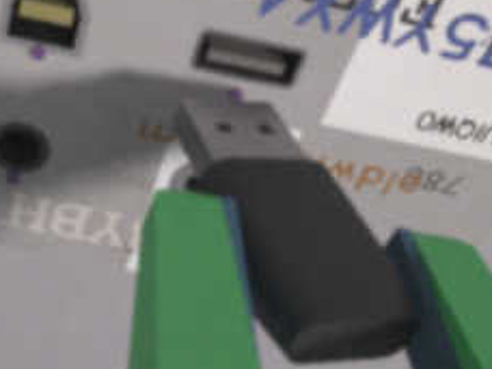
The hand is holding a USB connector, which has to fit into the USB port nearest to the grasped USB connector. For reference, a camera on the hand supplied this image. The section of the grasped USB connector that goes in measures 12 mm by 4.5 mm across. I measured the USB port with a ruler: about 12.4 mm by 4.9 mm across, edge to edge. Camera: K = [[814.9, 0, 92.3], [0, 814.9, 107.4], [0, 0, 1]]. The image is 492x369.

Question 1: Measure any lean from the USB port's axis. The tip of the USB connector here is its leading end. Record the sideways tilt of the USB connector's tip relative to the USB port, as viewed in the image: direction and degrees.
Left, 16°
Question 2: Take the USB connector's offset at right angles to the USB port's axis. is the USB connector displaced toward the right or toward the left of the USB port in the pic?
toward the left
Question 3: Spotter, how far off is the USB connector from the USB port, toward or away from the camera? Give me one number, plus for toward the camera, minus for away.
-3.1 mm
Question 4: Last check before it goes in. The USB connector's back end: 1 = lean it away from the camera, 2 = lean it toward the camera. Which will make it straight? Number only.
2
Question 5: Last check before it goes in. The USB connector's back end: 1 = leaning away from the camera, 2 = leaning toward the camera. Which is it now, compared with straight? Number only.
1
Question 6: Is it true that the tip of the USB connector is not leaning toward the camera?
No
